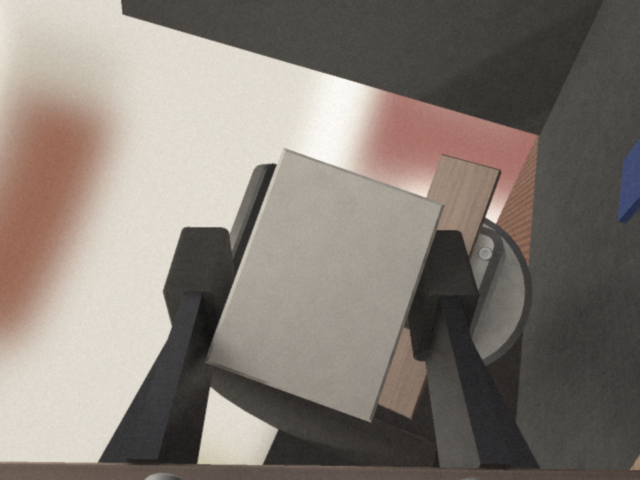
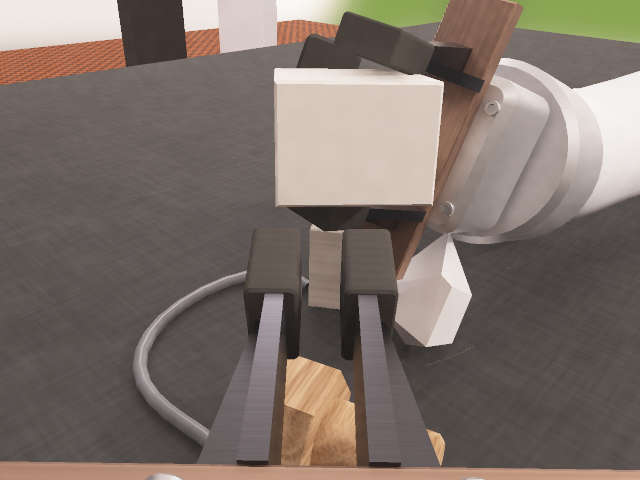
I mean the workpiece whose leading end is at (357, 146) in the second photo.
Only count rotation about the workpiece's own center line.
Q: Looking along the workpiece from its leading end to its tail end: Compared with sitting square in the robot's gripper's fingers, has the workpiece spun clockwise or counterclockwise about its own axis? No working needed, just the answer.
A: Counterclockwise

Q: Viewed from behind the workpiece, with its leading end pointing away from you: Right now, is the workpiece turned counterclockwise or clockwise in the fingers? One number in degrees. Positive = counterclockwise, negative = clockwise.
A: -18.8

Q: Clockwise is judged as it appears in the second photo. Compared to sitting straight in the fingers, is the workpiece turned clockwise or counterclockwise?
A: Counterclockwise
